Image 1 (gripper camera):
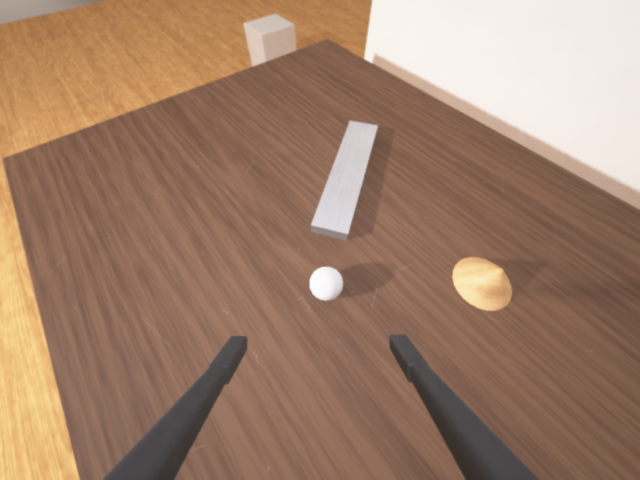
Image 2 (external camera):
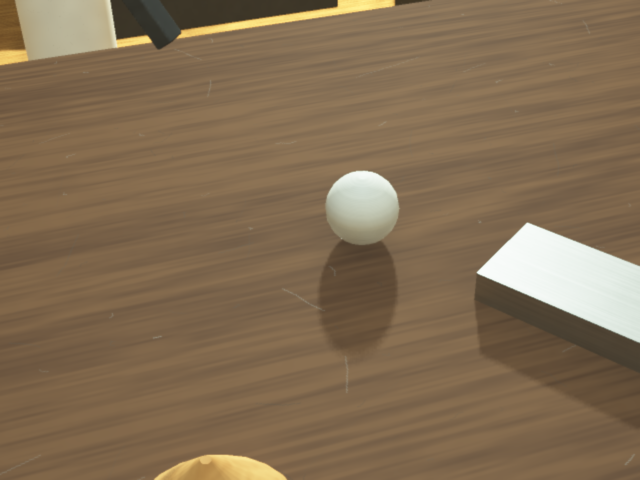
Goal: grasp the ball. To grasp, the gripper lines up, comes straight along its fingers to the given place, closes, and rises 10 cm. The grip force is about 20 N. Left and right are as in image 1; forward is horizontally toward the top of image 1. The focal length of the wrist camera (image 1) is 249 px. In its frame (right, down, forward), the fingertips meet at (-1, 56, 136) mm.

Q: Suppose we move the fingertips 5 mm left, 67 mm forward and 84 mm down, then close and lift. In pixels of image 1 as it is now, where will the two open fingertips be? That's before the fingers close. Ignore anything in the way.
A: (273, 281) and (353, 281)

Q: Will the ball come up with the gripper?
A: Yes
